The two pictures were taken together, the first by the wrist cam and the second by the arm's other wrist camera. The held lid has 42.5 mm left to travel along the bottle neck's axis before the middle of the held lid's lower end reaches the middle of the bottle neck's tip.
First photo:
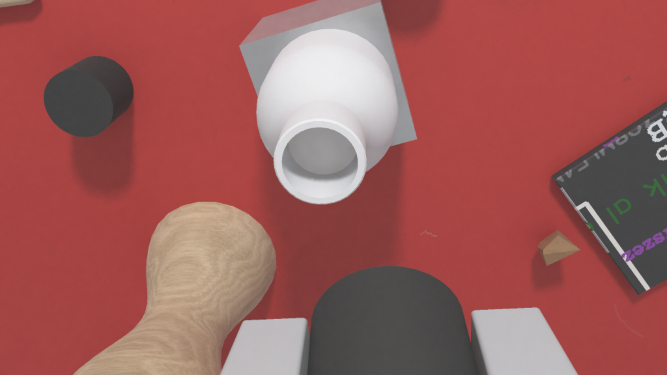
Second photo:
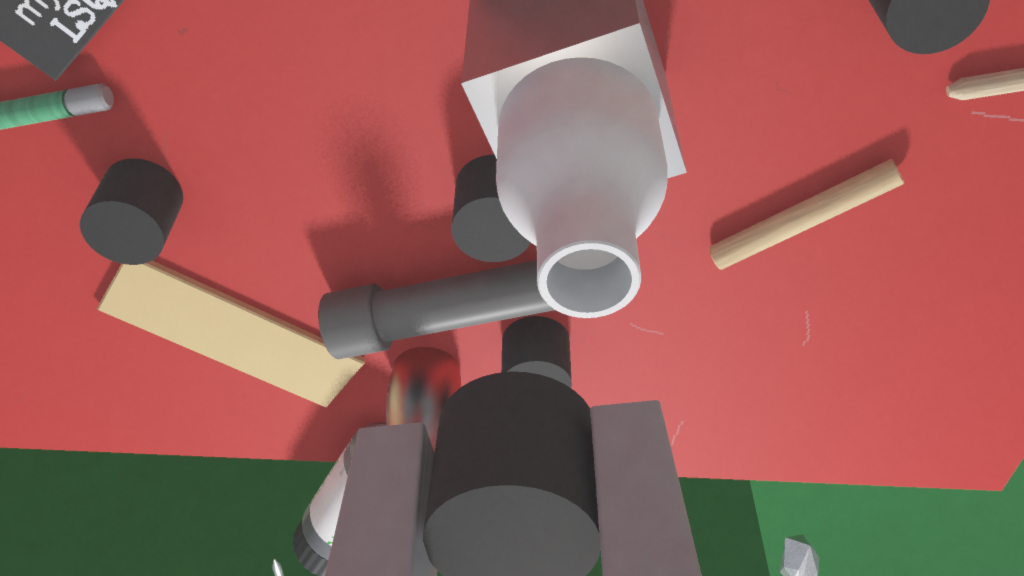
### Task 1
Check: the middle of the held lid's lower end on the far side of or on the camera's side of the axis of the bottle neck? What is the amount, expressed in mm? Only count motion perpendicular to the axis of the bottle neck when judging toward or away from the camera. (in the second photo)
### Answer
Camera's side, 9.1 mm
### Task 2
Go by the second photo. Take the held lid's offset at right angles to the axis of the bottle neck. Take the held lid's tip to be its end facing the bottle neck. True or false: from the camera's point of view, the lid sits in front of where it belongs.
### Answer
True
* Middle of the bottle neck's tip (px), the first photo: [319, 163]
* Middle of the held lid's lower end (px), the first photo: [387, 326]
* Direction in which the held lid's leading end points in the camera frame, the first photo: [0.02, -0.49, 0.87]
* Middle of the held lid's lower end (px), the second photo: [517, 428]
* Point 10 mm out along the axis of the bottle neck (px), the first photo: [316, 183]
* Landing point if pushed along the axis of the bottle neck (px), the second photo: [518, 247]
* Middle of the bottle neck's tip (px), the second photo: [589, 281]
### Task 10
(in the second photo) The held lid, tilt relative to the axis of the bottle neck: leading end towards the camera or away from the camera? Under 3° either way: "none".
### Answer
Away
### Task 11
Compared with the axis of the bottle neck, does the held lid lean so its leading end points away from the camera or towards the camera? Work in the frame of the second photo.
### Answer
Away
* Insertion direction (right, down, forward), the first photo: [0.04, -0.42, 0.91]
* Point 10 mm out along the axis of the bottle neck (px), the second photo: [591, 318]
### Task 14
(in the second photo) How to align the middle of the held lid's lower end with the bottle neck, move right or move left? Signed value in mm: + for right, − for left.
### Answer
+12.8
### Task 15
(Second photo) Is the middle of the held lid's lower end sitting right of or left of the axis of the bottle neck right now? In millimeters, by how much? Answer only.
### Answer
Left, 12.8 mm
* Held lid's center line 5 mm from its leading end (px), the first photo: [389, 349]
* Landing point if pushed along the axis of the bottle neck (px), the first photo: [379, 204]
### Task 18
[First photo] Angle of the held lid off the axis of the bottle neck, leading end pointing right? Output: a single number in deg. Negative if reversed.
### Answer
-1.4
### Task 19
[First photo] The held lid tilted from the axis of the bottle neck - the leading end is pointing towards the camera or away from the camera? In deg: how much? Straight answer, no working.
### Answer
Towards, 5.0°
